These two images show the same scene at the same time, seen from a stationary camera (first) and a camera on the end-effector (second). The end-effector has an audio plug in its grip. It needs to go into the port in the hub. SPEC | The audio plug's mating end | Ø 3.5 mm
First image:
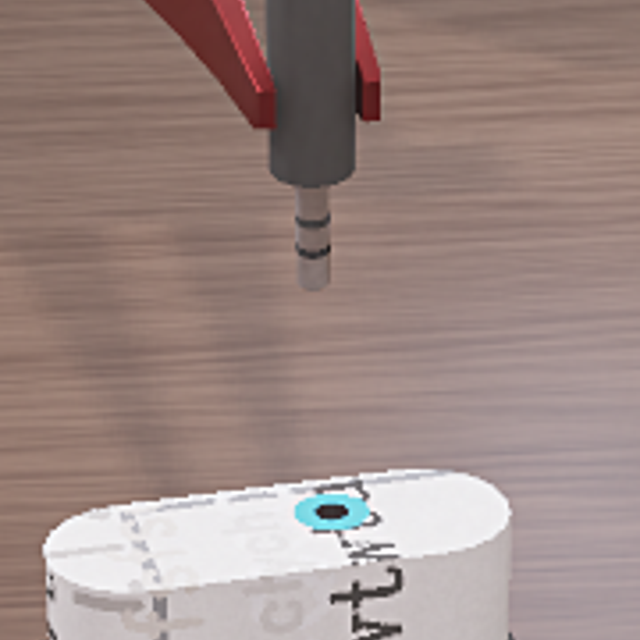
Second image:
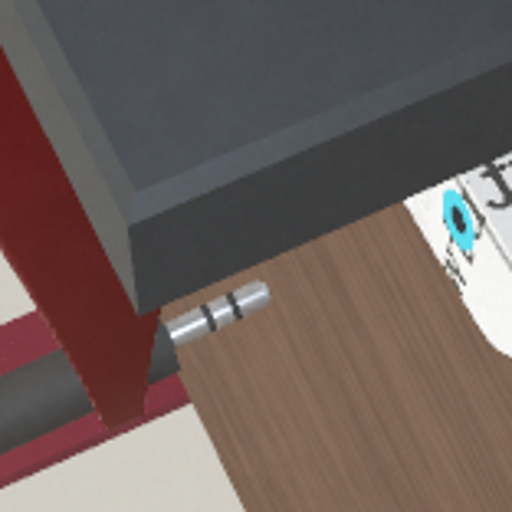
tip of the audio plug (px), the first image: (313, 285)
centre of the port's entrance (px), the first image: (331, 512)
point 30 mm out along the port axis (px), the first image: (328, 256)
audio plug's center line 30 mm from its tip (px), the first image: (310, 25)
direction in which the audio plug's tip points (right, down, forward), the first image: [0.00, 0.83, 0.55]
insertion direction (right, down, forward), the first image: [0.00, 0.88, 0.48]
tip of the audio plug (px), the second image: (266, 291)
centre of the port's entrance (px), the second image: (458, 219)
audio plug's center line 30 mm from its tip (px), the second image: (51, 391)
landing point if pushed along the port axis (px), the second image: (453, 208)
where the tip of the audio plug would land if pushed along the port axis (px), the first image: (316, 511)

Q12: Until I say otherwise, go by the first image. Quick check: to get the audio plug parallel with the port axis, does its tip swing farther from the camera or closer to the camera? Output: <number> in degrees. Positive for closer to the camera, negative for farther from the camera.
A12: 5

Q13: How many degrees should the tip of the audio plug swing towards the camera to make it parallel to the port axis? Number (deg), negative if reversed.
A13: 5

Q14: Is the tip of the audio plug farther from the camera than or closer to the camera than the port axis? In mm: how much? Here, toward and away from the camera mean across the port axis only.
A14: farther, 0.1 mm
